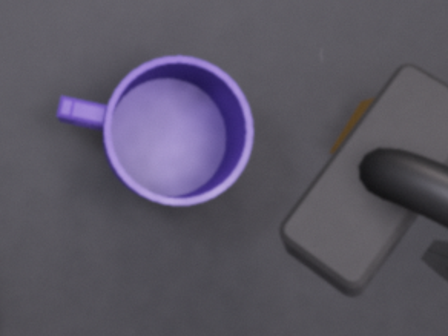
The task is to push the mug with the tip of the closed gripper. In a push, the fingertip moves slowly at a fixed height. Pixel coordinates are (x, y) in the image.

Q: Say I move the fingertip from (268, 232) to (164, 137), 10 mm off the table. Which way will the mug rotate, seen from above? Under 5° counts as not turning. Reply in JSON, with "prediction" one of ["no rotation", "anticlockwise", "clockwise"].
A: {"prediction": "no rotation"}
